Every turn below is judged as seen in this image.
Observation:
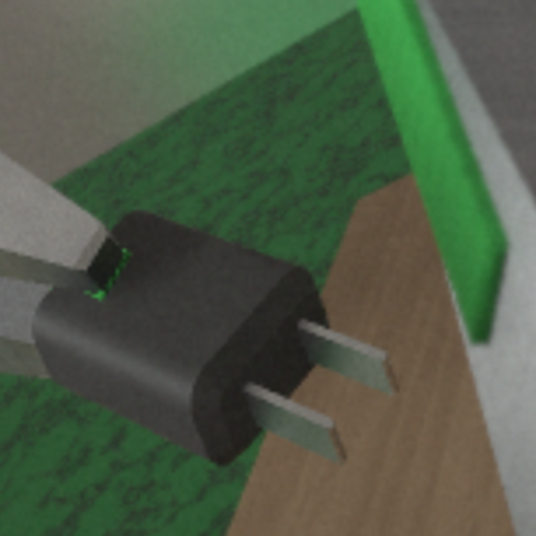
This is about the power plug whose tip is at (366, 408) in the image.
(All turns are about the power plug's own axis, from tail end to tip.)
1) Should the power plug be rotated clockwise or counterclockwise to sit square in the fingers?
Counterclockwise
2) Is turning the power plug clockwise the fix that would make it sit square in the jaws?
No
